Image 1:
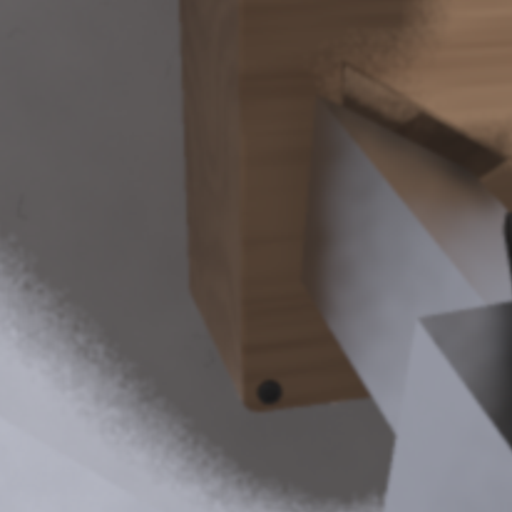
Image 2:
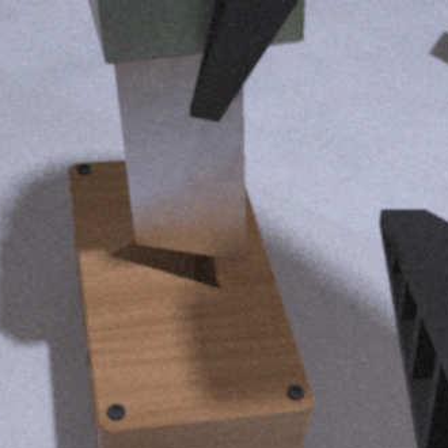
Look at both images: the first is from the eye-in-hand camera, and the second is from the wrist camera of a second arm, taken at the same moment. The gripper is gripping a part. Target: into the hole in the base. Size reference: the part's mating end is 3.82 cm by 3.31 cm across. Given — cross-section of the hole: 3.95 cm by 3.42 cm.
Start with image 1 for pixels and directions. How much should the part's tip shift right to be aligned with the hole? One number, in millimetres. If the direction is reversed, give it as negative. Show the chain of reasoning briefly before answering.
Tip at (361, 182), hole at (399, 170)
Gap along the axis ≈ 3.4 mm
Pushed straight in, it lands at (355, 176)
Its miss has a component of 44.1 px left
Scale that way ≈ 5.04 px/mm
Offset = 44.1 / 5.04 = 8.8 mm
Final answer: 8.8
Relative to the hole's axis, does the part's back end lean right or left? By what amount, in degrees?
Right, 4 degrees
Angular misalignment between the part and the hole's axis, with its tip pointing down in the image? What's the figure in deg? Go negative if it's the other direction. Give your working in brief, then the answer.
Tip at (361, 182)
50 mm back along its center line: (487, 345)
If it were straight, that would be at (473, 296)
The difference has a component of 55.7 px down in the image
At about 6.04 px/mm, that's 55.7 / 6.04 = 9.2 mm
Its back end leans asin(9.2 / 50) = 11° that way, so its tip points up in the image
Final answer: -11
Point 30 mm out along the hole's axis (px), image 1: (463, 229)
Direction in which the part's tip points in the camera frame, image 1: [-0.34, -0.65, 0.68]
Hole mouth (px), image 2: (175, 248)
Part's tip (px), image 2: (201, 237)
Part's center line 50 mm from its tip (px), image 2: (192, 92)
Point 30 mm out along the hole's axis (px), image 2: (178, 175)
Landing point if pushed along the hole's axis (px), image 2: (201, 245)
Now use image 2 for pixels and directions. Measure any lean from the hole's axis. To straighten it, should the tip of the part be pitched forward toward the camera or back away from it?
The tip should be pitched back away from the camera.
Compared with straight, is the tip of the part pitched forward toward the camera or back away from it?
The tip is pitched forward toward the camera.
